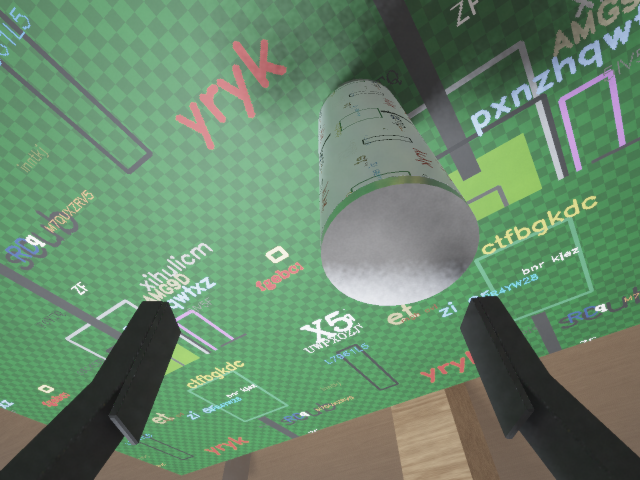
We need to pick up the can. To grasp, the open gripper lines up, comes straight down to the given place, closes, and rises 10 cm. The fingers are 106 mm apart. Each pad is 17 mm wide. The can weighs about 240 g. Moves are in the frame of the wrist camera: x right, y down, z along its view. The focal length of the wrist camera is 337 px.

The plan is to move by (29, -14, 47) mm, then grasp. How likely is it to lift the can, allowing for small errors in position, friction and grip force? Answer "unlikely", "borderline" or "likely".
unlikely
